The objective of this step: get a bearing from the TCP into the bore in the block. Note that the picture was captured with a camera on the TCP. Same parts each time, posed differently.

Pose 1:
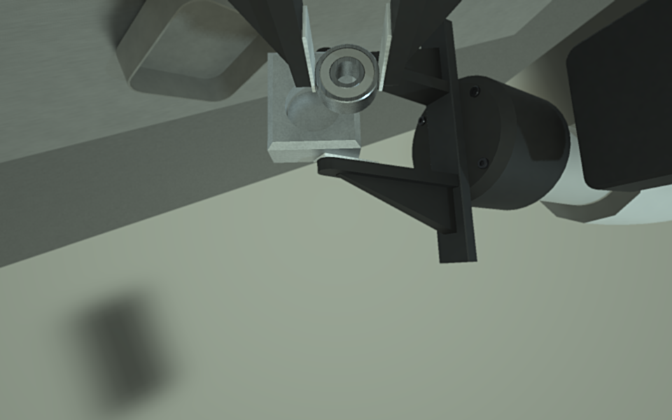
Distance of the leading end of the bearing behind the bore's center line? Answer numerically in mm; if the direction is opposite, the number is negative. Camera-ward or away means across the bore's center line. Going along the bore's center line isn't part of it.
-0.5

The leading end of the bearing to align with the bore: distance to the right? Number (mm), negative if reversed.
-11.5
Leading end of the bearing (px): [347, 86]

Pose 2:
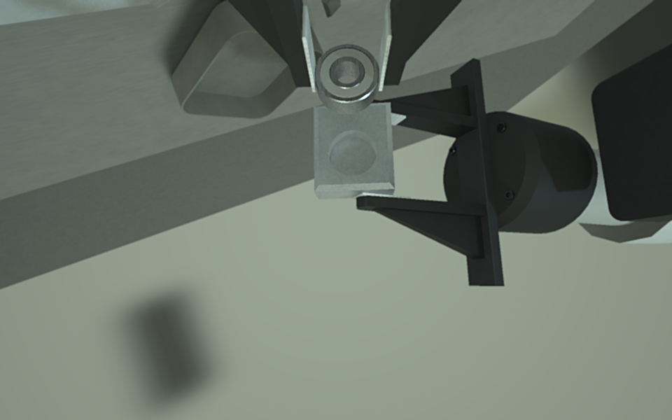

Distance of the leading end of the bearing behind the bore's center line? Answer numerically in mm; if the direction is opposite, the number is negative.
9.0
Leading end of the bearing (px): [347, 86]

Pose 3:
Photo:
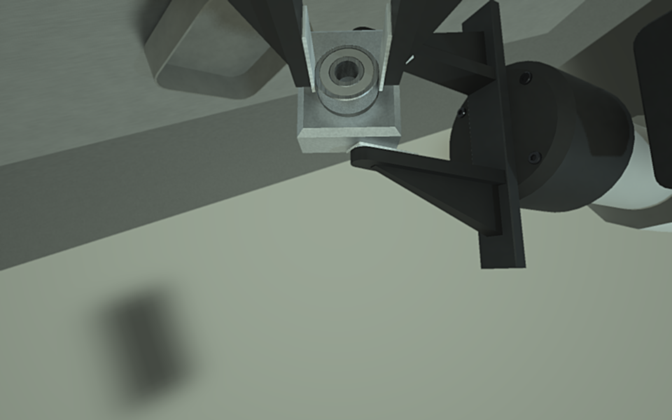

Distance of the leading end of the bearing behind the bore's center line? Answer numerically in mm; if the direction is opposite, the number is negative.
0.0

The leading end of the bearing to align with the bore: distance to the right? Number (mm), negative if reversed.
0.0
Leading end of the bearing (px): [348, 86]

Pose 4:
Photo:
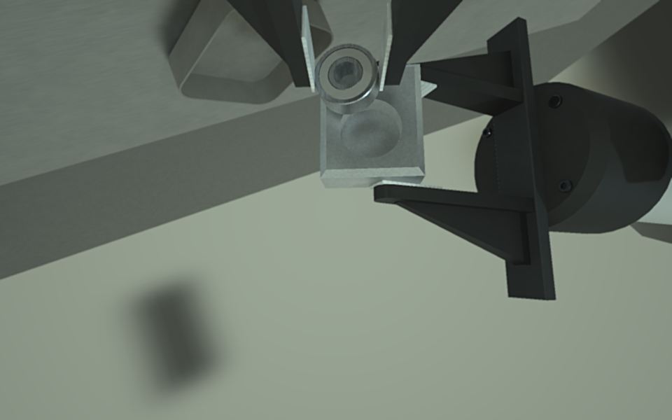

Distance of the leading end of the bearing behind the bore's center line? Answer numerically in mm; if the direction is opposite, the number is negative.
13.3

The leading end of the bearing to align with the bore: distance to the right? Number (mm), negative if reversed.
5.8
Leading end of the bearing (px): [349, 85]
